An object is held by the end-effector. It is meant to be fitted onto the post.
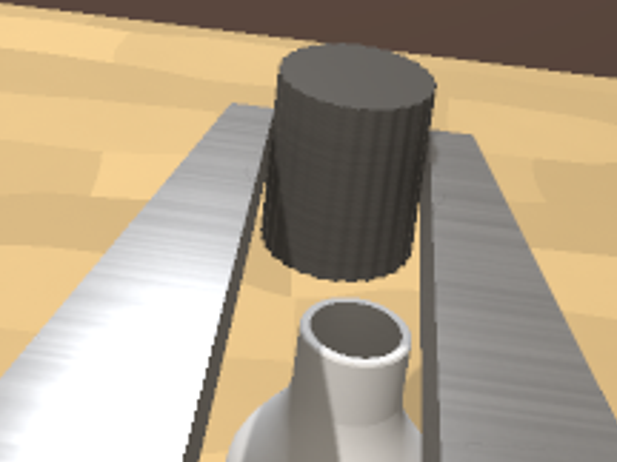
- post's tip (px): (356, 329)
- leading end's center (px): (336, 238)
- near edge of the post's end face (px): (351, 363)
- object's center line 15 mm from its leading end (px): (348, 148)
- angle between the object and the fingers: 90°
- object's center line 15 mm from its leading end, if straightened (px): (350, 148)
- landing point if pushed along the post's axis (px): (320, 345)
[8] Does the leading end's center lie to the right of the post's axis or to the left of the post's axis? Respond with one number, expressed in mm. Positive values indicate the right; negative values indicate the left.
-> -5.2
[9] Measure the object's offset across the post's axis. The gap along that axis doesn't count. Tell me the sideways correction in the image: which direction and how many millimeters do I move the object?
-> Right, 5.2 mm
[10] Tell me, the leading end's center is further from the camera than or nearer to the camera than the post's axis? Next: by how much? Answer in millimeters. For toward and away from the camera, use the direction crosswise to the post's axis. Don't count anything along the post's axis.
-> 5.9 mm nearer
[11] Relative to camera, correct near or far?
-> Far
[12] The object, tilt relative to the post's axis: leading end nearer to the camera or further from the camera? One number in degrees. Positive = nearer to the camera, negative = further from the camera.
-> -1
